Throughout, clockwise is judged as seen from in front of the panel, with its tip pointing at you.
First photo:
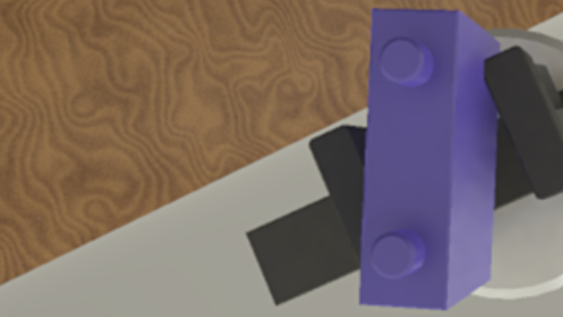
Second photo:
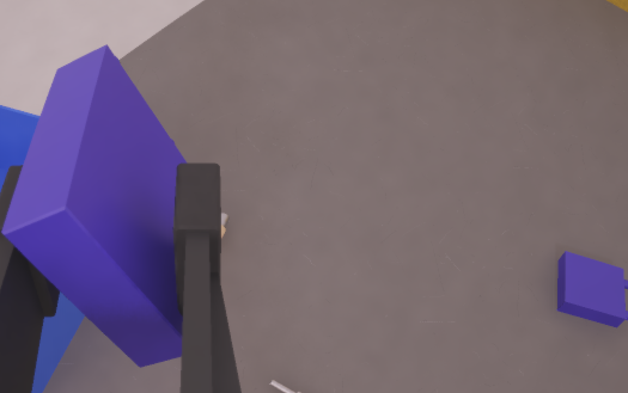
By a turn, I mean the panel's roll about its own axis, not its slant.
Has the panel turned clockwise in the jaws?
Yes
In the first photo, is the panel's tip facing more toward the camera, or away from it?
Toward
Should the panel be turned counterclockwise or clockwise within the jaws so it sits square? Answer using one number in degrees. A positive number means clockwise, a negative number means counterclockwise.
-26.3
